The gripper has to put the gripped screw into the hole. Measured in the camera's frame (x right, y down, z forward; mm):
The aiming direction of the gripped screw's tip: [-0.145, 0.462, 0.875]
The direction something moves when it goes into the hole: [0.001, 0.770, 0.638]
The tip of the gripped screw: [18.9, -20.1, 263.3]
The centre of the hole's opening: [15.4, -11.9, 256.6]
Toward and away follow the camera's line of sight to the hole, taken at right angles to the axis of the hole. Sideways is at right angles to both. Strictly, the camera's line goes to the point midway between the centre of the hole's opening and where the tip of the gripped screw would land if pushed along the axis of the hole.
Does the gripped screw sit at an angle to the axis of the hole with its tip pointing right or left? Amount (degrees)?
Left, 10°
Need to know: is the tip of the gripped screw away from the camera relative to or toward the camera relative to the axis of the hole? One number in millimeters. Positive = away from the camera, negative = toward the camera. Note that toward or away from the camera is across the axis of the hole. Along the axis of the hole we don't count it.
11
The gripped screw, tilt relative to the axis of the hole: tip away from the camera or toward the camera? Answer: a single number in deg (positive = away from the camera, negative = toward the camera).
22
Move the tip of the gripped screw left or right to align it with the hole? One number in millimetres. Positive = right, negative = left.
-3
